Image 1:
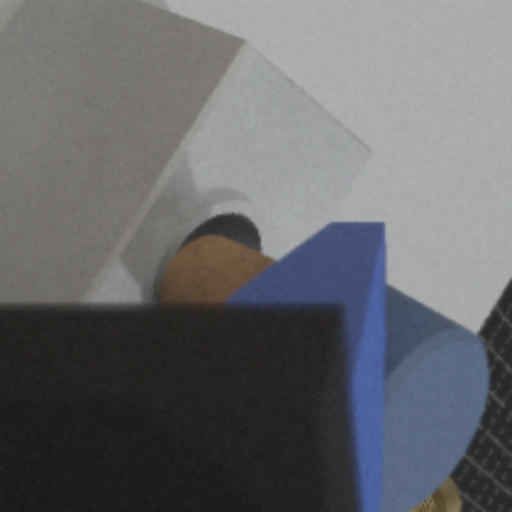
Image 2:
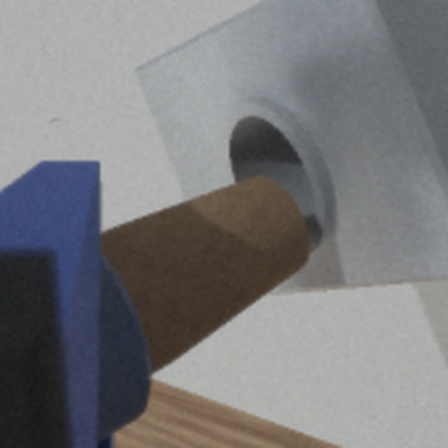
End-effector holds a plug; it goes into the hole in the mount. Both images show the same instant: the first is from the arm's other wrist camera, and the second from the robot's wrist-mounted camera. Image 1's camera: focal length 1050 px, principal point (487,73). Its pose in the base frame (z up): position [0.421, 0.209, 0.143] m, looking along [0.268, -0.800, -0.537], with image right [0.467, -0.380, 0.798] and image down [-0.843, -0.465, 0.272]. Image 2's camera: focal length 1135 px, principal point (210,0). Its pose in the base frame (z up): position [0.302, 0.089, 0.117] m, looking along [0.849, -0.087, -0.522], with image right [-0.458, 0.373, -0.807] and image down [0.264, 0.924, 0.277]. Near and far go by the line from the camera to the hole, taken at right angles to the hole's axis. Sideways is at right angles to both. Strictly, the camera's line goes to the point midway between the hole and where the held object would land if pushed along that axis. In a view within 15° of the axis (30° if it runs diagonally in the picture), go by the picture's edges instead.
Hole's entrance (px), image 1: (214,271)
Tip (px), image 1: (199,279)
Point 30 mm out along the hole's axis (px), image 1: (384,367)
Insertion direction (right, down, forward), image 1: [-0.80, -0.27, 0.54]
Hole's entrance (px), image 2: (270,180)
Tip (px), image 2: (275,223)
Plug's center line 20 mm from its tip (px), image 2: (134,297)
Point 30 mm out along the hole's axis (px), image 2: (48,282)
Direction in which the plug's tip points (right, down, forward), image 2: [0.78, -0.29, 0.55]
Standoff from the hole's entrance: 2.6 mm
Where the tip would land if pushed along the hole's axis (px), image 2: (292,215)
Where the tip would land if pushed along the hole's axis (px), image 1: (186,271)
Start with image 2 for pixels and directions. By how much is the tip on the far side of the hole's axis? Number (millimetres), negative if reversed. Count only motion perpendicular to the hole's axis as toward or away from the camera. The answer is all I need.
-1.1
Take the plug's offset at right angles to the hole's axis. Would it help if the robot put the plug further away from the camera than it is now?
Yes
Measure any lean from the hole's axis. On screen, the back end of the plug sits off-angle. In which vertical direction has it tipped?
Down
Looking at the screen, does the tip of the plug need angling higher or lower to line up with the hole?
Lower
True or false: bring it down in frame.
False
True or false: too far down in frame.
True
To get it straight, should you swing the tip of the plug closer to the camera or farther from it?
closer
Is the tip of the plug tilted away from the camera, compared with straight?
Yes
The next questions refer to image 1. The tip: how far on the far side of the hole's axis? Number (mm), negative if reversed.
-4.5
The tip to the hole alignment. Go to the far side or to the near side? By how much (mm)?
Far side, 4.5 mm
